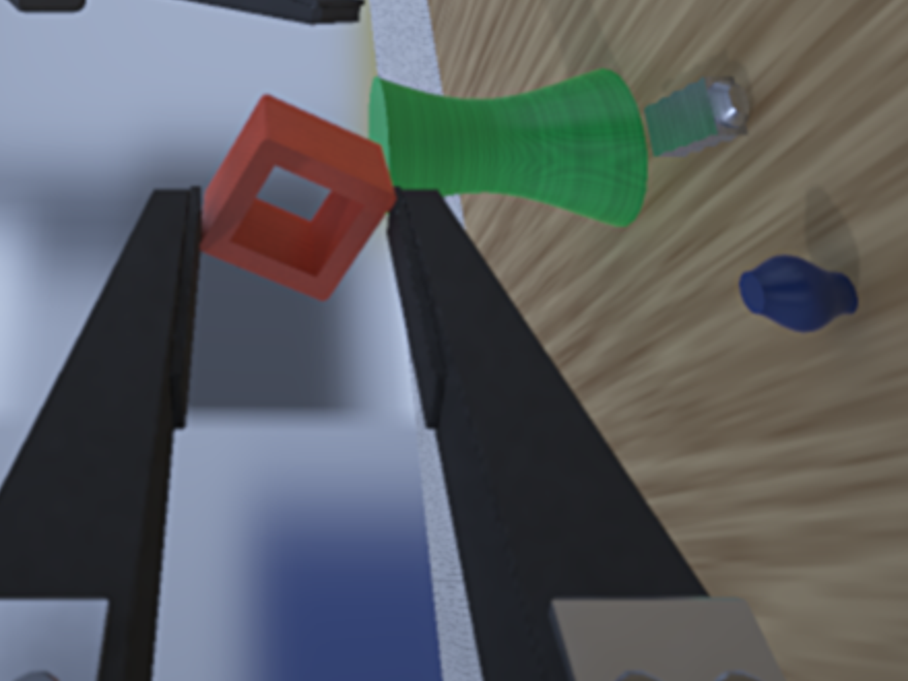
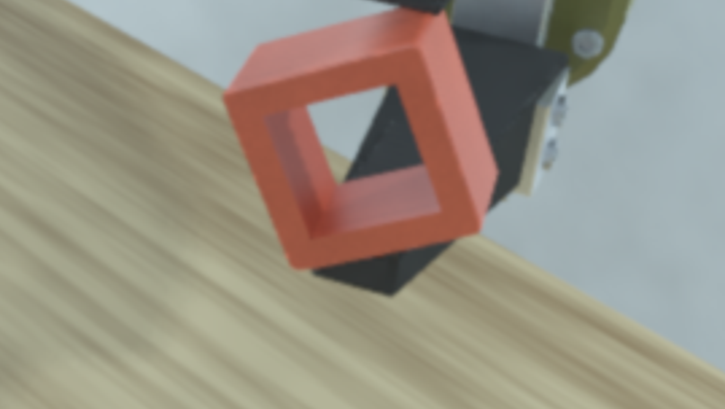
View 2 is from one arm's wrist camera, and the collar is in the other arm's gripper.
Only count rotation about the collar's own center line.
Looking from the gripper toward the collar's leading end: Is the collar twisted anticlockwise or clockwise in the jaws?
Clockwise
